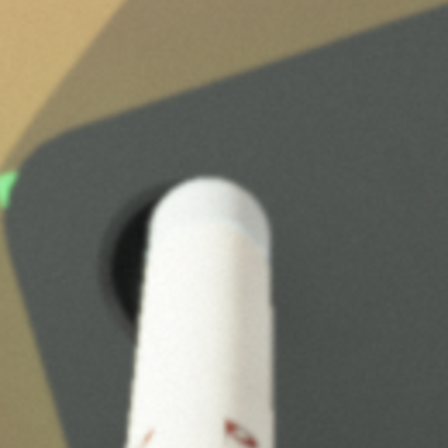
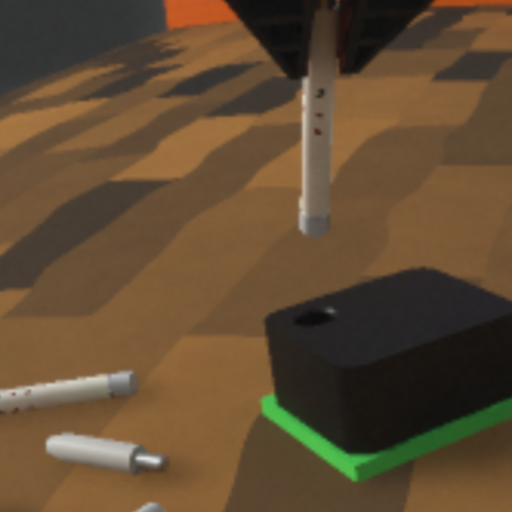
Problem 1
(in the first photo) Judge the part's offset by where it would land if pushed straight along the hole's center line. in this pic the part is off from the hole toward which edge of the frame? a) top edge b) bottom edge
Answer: a
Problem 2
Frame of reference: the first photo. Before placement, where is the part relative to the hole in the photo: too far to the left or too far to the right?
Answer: It's too far to the right.
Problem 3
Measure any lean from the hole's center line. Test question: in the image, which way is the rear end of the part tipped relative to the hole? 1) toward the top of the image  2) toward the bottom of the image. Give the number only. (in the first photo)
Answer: 2
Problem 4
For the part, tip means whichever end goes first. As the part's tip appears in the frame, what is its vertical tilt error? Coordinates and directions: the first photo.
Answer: Tip tilted up
